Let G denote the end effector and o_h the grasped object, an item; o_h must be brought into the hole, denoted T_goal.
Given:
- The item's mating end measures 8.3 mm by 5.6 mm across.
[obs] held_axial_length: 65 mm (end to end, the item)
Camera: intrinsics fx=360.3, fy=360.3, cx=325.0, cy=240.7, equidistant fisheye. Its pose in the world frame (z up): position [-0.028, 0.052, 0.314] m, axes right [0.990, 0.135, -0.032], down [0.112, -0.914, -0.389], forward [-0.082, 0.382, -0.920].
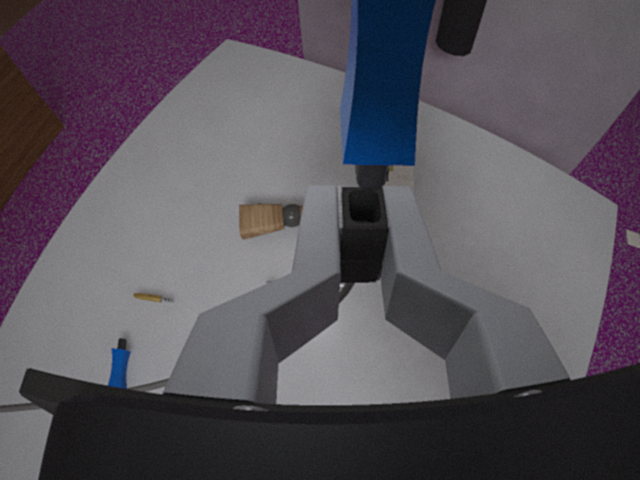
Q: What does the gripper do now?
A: It's lined up and straight, so guide it straight in.
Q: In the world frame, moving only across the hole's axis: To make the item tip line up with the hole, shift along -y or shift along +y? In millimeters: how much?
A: 0 mm
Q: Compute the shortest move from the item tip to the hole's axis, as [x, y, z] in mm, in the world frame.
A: [-0.2, 0.4, -0.1]
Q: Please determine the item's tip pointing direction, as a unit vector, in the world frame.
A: [0.00, -0.23, -0.97]
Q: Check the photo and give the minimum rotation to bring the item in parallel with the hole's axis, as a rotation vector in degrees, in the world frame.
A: [0, 0, 0]
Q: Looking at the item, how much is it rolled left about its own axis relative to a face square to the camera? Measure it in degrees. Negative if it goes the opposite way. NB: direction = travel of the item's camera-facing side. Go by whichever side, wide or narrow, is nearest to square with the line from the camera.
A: -9.5
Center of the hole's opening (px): [364, 205]
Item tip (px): [369, 178]
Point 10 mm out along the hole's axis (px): [368, 171]
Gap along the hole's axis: 8 mm
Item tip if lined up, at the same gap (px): [368, 177]
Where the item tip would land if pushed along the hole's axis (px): [365, 207]
